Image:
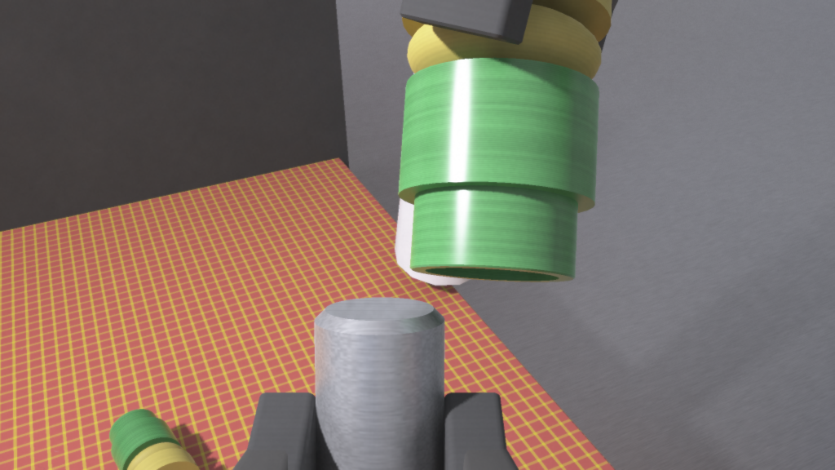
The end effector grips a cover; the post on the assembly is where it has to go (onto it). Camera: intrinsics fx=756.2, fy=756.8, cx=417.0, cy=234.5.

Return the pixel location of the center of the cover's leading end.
(491, 274)

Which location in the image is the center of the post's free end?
(379, 308)

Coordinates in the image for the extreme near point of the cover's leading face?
(499, 267)

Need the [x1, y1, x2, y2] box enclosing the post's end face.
[325, 297, 433, 320]

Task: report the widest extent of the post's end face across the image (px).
108 px

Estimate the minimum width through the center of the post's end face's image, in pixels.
23 px

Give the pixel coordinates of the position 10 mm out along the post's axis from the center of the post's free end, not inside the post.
(379, 254)

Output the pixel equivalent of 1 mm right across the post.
5.4

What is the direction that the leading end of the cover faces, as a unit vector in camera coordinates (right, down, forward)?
[-0.07, 0.99, -0.13]

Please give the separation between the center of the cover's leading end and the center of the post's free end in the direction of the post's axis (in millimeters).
5 mm

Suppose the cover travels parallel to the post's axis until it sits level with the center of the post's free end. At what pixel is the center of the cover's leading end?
(491, 301)

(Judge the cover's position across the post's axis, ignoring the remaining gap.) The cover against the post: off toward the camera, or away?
away

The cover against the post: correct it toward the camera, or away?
toward the camera

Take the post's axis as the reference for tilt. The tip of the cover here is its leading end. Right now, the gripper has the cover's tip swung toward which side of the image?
Left

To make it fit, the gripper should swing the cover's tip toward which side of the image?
Right

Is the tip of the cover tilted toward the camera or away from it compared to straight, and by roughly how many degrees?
Toward the camera, 14°

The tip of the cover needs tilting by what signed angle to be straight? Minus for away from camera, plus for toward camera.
-14°

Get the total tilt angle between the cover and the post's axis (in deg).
15 degrees
